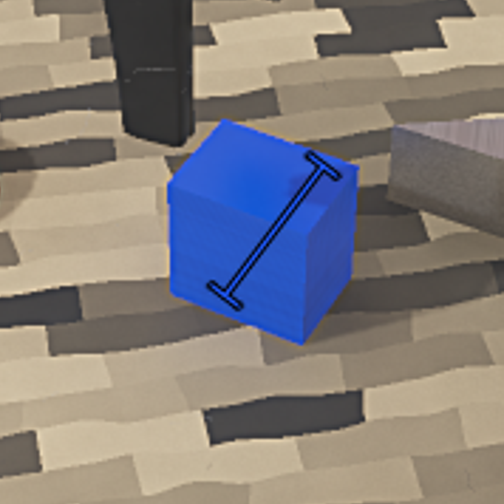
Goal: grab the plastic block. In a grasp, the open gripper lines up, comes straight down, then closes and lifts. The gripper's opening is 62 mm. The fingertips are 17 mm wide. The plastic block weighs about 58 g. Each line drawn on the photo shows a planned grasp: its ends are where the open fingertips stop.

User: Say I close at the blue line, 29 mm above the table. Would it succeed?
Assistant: Yes.
